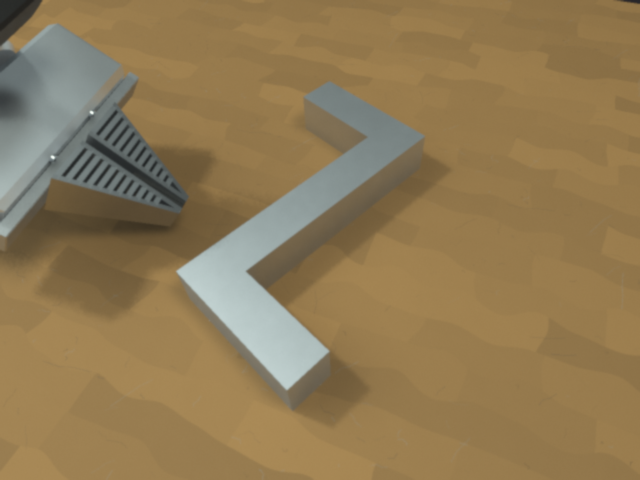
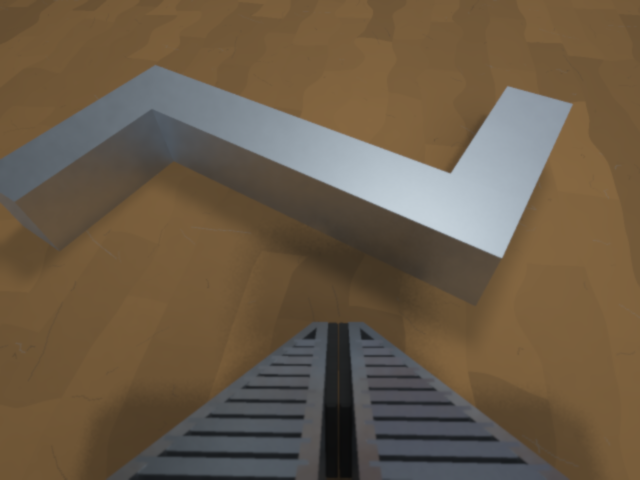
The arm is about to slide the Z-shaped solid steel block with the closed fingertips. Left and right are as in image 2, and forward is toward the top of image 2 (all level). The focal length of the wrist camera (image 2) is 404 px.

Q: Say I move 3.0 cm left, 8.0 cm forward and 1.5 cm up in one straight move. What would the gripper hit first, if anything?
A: The Z-shaped solid steel block
